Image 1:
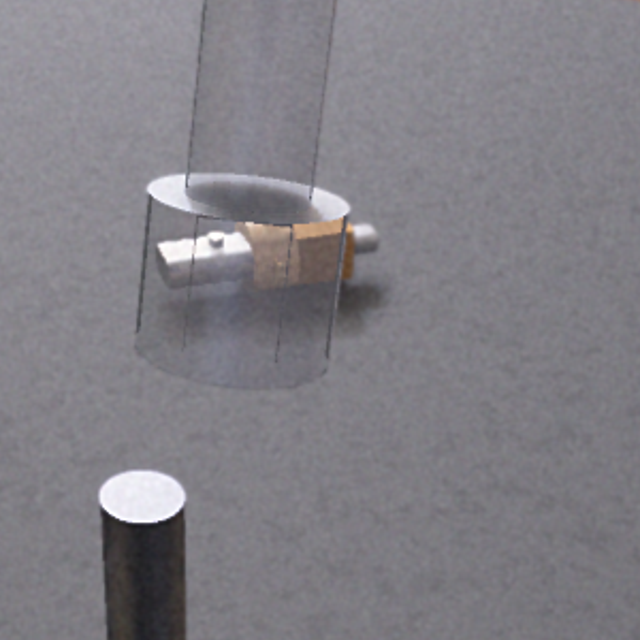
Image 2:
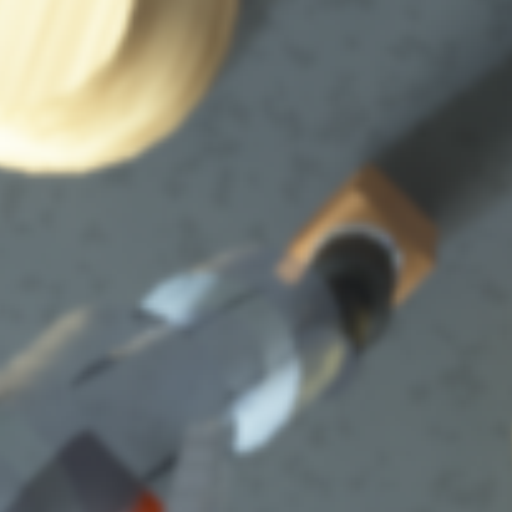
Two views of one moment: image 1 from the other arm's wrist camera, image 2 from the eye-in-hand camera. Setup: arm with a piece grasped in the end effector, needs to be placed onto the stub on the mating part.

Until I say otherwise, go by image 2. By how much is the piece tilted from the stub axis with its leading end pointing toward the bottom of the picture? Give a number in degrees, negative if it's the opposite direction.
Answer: -1
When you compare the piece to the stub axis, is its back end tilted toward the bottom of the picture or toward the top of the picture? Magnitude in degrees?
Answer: 1° down
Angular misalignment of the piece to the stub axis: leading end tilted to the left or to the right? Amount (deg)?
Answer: 13° right
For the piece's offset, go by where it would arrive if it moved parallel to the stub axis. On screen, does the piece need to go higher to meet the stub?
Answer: No
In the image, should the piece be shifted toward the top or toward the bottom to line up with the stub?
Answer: Toward the bottom
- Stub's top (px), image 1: [141, 496]
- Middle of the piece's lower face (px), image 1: [229, 354]
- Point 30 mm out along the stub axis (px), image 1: [132, 207]
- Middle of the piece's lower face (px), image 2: [262, 330]
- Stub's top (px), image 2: [320, 363]
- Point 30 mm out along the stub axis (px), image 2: [294, 434]
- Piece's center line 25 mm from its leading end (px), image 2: [164, 394]
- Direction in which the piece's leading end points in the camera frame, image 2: [0.22, -0.17, 0.96]
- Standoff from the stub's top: 16 mm
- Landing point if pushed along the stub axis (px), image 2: [278, 301]
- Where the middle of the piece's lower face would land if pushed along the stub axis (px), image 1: [229, 500]
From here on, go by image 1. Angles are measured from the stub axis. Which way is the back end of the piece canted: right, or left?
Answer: It's canted right.
